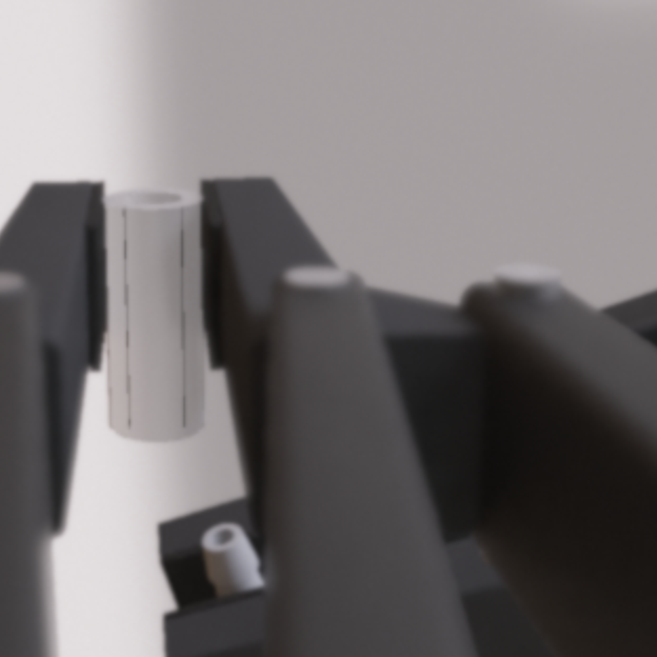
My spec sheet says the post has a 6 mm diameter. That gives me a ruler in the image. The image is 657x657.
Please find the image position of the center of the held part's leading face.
[156, 424]

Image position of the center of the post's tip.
[222, 537]

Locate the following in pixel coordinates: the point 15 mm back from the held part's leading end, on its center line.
[154, 297]

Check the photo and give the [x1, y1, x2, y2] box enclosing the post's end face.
[202, 524, 241, 550]

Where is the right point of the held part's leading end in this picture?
[204, 421]

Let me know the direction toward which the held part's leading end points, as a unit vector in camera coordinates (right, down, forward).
[0.02, 0.97, 0.24]

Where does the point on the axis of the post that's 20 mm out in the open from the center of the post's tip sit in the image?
[171, 392]

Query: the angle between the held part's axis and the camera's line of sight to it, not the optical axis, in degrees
68

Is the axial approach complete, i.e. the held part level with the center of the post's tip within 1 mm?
no

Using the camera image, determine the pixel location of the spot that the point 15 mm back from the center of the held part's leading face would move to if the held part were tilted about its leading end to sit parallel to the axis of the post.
[116, 311]

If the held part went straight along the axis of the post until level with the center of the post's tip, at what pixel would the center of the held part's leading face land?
[193, 528]

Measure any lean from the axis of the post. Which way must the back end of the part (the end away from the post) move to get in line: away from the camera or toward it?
Toward it

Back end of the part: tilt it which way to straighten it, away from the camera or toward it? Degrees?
Toward the camera, 7°

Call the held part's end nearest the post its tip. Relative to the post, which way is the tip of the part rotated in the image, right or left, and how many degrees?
Left, 17 degrees

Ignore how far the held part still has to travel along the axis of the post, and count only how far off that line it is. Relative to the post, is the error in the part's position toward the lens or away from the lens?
Away from the lens

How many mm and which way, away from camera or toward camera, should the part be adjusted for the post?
4 mm toward the camera.

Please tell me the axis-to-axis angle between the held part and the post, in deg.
19
